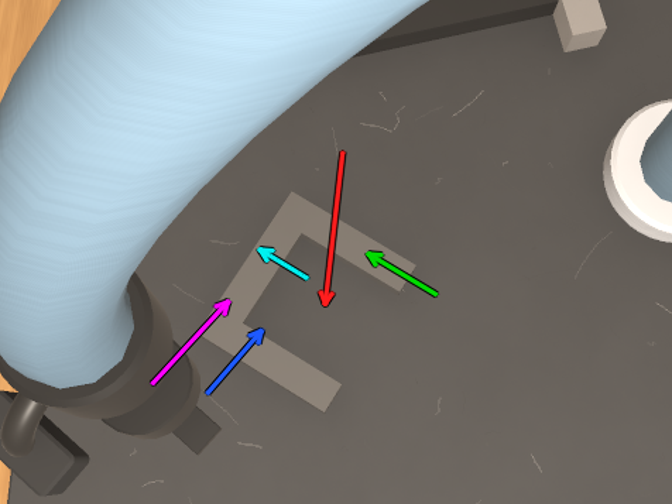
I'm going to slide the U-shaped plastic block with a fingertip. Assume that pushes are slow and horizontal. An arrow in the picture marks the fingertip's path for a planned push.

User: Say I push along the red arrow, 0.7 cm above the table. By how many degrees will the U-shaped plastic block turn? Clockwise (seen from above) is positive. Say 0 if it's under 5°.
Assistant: 20
